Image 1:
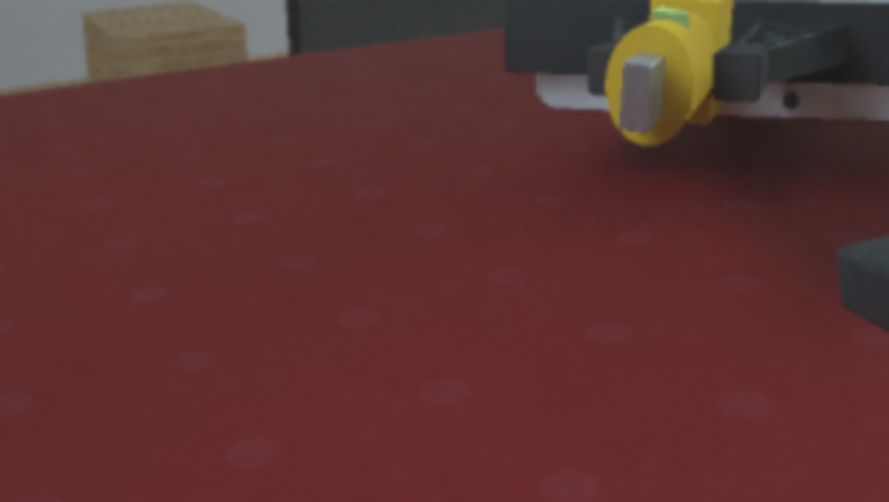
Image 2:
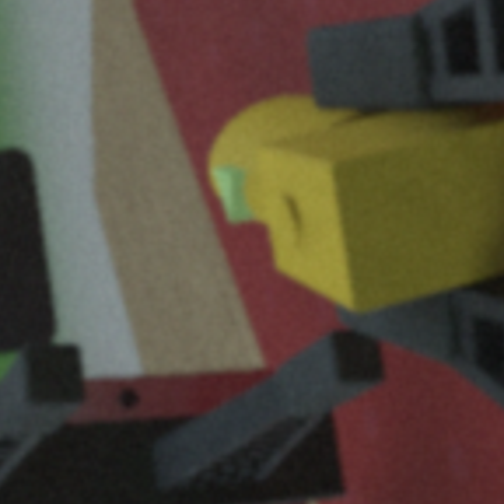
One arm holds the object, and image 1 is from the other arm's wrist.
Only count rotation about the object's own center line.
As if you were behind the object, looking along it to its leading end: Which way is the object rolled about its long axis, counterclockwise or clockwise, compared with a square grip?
Counterclockwise

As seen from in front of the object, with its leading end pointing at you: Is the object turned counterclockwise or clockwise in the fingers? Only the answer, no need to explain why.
Clockwise
